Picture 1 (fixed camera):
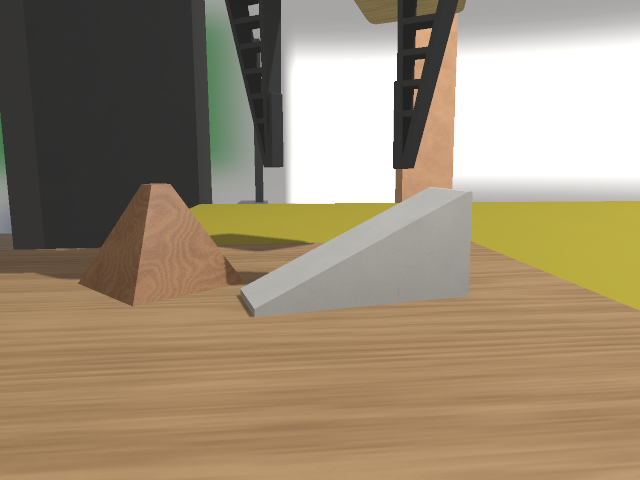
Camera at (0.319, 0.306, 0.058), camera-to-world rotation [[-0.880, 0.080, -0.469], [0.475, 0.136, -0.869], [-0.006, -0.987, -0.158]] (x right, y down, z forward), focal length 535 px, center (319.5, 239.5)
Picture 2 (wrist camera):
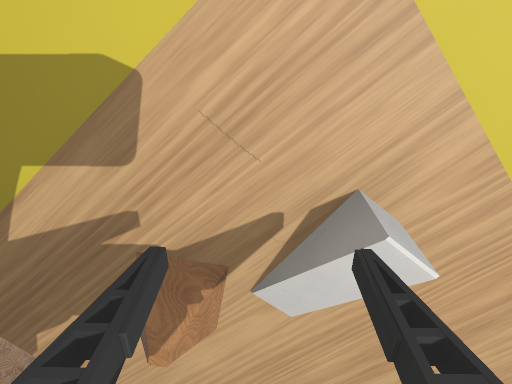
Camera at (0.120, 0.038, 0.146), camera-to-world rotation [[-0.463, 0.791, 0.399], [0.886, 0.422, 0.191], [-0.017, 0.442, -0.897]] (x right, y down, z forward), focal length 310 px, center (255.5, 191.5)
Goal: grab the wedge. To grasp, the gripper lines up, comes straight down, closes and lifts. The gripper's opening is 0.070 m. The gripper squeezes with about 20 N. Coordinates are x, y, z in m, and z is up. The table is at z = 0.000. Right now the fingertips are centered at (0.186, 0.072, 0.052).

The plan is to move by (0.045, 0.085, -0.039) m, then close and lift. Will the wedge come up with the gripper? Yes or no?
No

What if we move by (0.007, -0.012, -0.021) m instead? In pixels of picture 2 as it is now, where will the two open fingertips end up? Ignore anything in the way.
(150, 227) and (309, 229)

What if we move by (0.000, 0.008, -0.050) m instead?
(207, 202) and (340, 203)
